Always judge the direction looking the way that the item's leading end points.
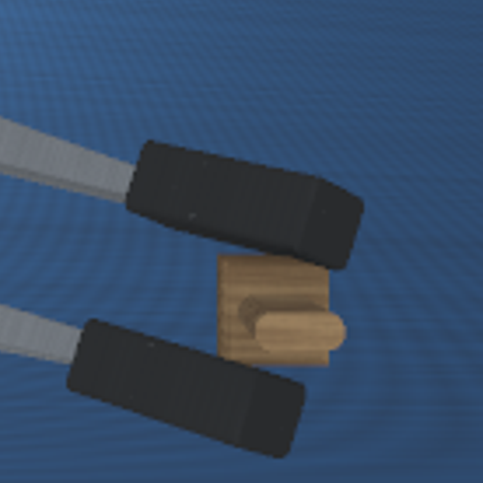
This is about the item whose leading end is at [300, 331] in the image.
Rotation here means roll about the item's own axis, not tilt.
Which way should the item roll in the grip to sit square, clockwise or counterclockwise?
counterclockwise
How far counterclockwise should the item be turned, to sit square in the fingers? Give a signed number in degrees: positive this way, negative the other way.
18
